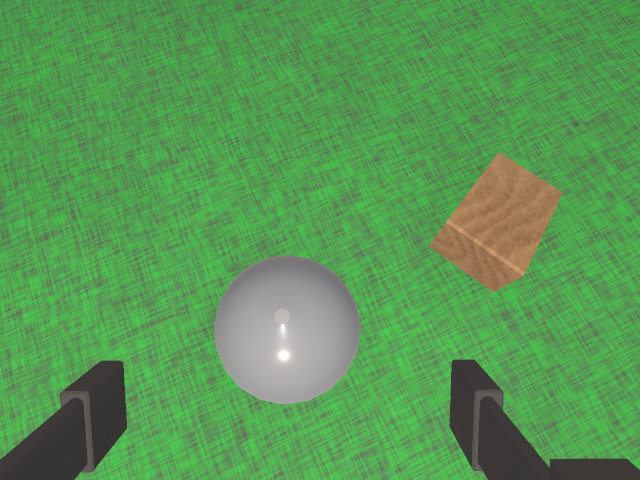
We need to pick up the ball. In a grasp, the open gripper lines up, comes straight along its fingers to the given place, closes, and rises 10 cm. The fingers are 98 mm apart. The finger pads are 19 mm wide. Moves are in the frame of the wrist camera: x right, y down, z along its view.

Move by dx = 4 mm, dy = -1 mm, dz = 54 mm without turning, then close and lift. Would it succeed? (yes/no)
yes

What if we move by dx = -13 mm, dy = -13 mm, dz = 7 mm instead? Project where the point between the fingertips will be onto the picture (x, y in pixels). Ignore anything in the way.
(248, 346)

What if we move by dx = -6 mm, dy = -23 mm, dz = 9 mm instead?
(270, 313)
